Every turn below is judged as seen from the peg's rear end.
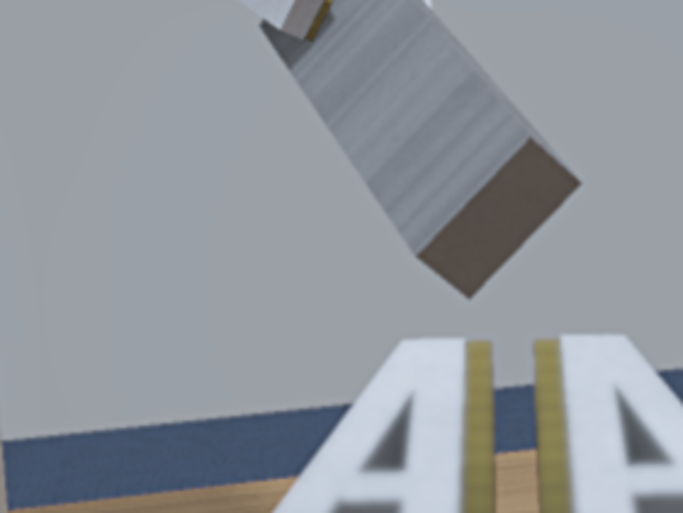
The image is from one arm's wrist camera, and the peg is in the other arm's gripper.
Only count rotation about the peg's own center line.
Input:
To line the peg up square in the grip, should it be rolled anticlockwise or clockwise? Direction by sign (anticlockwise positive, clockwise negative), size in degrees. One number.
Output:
-17
